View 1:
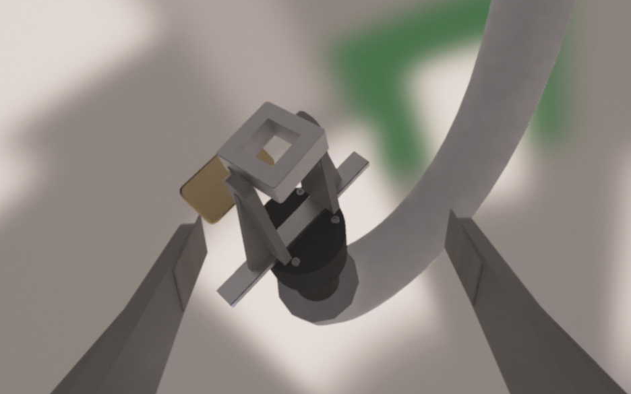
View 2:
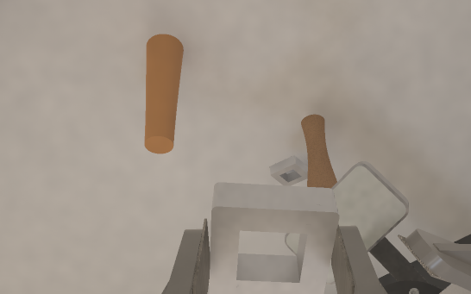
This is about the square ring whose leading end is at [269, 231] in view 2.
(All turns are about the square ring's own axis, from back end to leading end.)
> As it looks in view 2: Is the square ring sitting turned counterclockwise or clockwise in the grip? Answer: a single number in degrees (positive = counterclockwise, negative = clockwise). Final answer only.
-6

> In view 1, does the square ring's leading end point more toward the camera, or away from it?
Toward
